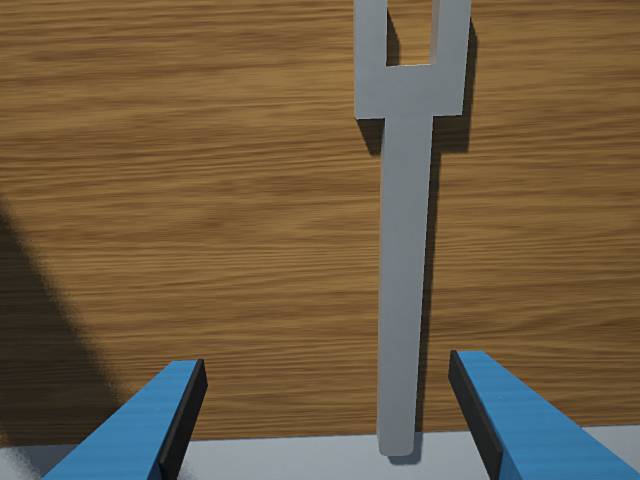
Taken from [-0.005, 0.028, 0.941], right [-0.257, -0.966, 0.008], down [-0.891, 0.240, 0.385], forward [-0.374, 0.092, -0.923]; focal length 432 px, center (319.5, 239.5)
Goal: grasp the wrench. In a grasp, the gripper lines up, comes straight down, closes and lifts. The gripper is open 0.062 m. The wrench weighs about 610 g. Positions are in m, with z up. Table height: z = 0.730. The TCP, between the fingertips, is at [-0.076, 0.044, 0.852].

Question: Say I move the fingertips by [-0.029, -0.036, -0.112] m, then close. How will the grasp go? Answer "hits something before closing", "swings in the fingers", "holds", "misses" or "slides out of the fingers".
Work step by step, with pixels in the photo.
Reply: Open fingertips: [342, 254] and [463, 250]
Their height above the table: 0.010 m
Way in: clear.
The fingers overlap it by 0.003 m from their tips.
Width at the pads: 0.020 m
Once gripped, the pads press on it head-on.
Weight: about 610 g
Center of mass: [401, 248], 0.001 m horizontally from the middle of where it's gripped
The pads can hold that.
Answer: holds
